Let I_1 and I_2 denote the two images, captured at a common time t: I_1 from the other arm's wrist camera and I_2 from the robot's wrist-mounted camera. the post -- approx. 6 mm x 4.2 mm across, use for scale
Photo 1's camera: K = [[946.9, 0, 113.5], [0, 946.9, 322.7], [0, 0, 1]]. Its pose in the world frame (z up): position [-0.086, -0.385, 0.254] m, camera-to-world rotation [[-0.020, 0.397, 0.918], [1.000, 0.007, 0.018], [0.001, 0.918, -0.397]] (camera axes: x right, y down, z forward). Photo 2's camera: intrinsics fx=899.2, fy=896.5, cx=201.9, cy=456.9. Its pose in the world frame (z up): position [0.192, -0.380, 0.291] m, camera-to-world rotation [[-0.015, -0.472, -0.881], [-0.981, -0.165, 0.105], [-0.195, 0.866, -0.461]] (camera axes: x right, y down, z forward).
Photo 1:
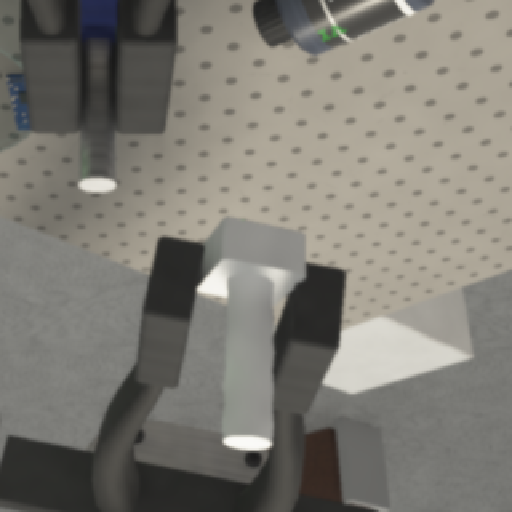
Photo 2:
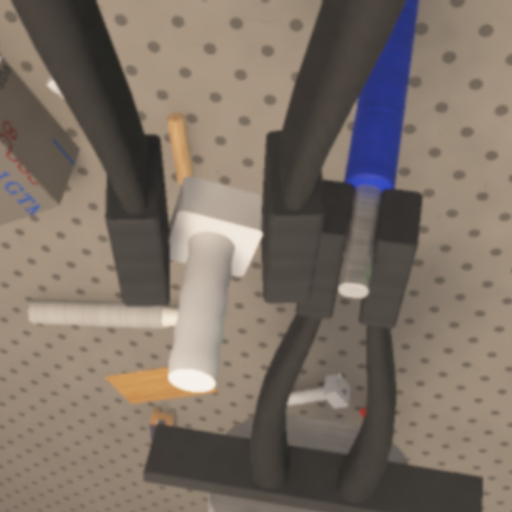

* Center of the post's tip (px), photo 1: [97, 185]
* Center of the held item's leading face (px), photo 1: [250, 241]
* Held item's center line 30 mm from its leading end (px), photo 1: [248, 397]
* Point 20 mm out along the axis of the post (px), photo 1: [96, 297]
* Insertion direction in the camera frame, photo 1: [0.00, -0.93, 0.37]
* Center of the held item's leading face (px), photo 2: [217, 210]
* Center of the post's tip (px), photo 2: [353, 290]
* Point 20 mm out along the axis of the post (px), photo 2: [341, 370]
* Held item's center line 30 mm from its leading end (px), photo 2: [197, 341]
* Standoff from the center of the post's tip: 0.9 mm
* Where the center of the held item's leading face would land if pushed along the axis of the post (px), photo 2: [218, 206]
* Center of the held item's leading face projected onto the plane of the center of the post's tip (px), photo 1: [250, 237]
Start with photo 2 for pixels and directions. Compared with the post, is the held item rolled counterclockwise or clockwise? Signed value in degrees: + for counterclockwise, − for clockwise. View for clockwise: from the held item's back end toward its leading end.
-15
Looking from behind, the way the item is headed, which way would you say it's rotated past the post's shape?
Clockwise.
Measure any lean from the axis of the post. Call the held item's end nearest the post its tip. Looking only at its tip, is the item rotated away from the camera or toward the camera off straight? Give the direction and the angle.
Toward the camera, 2°
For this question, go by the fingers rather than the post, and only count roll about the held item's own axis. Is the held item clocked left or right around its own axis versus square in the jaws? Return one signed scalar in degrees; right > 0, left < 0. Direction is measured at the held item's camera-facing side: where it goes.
15
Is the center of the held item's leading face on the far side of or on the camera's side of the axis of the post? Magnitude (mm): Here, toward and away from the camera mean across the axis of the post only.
Camera's side, 16.0 mm
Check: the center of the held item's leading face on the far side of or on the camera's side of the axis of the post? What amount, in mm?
Camera's side, 16.0 mm
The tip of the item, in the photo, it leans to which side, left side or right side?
left
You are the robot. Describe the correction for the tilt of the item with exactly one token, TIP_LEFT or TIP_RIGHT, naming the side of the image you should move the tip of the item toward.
TIP_RIGHT
